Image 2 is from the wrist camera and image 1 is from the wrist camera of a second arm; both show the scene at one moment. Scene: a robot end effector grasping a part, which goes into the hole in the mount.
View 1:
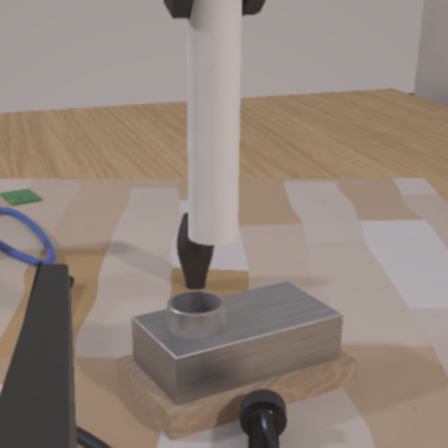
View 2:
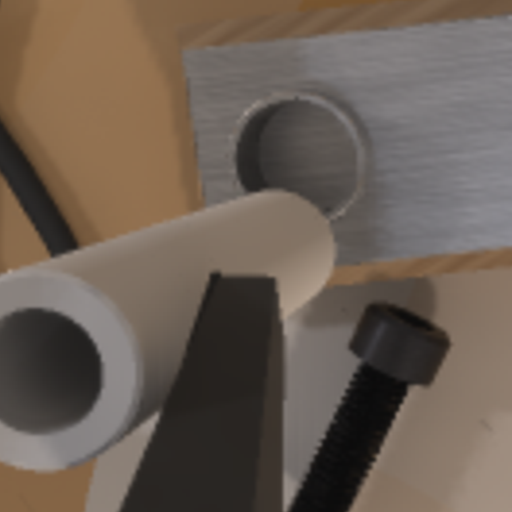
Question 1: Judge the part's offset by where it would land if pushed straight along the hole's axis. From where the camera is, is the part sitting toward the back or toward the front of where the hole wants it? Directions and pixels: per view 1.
front

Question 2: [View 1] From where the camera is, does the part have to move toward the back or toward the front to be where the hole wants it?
back

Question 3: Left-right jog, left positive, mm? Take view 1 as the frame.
7.0 mm

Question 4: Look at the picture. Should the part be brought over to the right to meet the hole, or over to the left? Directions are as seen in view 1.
left
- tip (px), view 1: [213, 236]
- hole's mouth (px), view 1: [195, 302]
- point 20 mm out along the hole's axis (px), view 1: [195, 257]
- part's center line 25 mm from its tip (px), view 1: [213, 173]
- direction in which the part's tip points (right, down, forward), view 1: [0.01, 0.91, 0.41]
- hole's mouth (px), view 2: [296, 160]
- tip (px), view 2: [274, 250]
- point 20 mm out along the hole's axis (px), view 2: [274, 166]
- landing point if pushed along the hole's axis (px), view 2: [310, 231]
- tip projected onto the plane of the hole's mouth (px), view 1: [212, 313]

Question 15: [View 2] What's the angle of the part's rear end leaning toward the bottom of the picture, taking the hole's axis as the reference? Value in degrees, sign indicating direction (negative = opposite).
0
